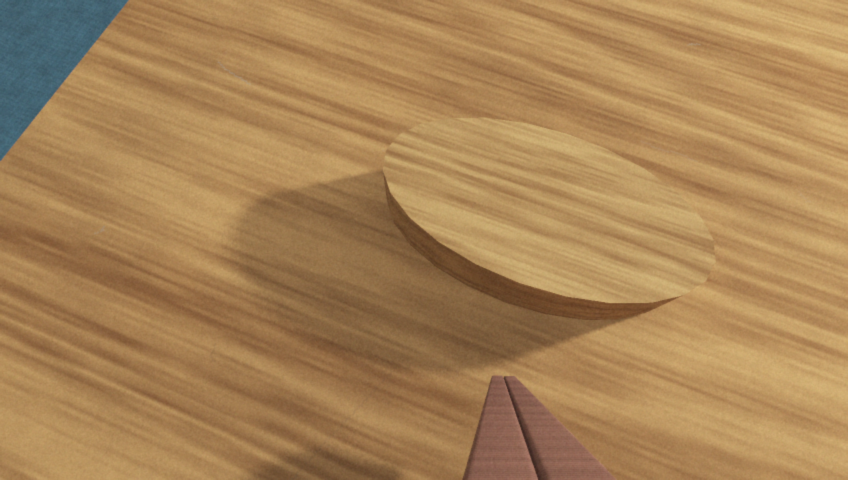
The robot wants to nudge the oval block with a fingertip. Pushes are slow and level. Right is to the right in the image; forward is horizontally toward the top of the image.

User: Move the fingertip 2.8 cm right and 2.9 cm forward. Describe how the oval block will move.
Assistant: It slides, and turns counterclockwise by about 20° (seen from above).

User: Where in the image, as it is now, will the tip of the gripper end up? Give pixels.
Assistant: [609, 275]

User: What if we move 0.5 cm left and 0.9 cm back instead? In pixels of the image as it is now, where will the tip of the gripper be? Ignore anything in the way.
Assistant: [479, 449]
